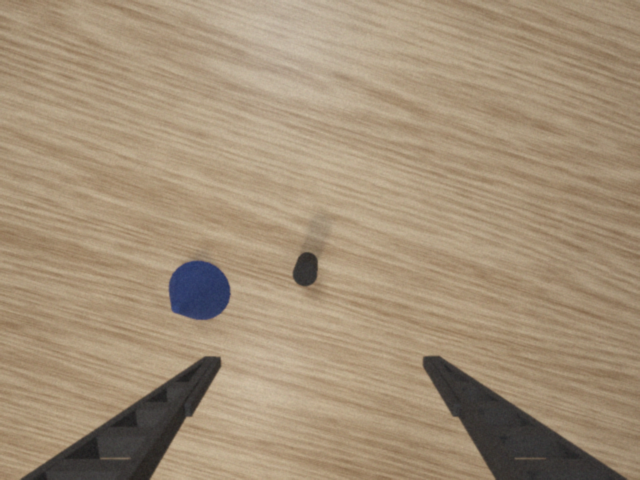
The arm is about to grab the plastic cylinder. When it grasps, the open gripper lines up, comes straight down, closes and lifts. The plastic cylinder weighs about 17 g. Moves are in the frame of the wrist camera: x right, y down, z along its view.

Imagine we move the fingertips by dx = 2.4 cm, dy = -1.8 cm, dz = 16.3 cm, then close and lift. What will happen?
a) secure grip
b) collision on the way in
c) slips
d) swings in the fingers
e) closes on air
b

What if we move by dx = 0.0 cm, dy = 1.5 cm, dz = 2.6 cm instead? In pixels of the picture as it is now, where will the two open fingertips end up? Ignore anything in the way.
[241, 368] and [401, 367]

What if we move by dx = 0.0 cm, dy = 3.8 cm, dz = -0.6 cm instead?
[216, 472] and [428, 472]

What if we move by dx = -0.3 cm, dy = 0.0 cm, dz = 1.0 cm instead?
[222, 350] and [406, 350]

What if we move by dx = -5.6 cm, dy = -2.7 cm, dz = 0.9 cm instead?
[95, 287] and [279, 286]
